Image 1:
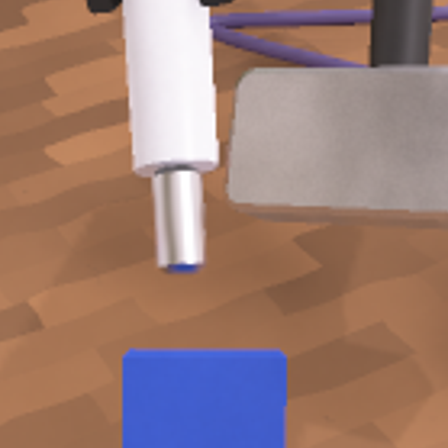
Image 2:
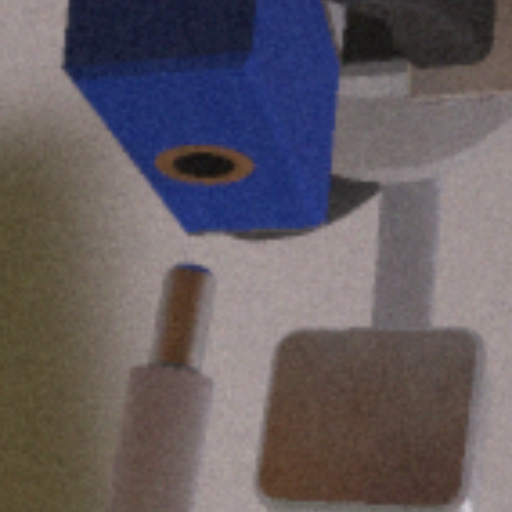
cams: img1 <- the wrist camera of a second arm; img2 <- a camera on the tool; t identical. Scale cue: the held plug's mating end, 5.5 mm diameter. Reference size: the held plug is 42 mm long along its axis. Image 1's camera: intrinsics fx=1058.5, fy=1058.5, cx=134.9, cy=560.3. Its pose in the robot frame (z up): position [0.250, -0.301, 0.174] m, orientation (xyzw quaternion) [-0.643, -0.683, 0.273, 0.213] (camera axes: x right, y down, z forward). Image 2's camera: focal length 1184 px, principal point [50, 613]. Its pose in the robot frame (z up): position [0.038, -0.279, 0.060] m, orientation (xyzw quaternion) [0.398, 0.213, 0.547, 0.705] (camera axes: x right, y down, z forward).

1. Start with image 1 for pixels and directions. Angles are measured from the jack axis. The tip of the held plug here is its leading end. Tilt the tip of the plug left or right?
Left
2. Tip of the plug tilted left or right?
Right
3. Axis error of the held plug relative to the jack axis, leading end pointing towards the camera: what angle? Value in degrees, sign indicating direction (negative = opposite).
1
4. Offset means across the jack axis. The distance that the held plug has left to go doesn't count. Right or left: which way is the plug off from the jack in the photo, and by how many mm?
Left, 2 mm
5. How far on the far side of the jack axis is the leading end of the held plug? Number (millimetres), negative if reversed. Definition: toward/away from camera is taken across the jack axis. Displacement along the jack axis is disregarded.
-6
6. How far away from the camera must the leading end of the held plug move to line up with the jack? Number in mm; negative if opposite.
6
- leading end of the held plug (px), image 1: [182, 274]
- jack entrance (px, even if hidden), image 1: [199, 351]
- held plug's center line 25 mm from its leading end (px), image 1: [167, 30]
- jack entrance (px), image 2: [204, 165]
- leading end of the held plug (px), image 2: [192, 269]
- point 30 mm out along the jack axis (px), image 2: [175, 476]
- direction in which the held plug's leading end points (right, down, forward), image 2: [0.17, -0.98, 0.00]
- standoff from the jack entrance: 8 mm
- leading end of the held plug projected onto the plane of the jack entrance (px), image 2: [199, 188]
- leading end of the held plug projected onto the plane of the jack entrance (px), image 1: [181, 350]
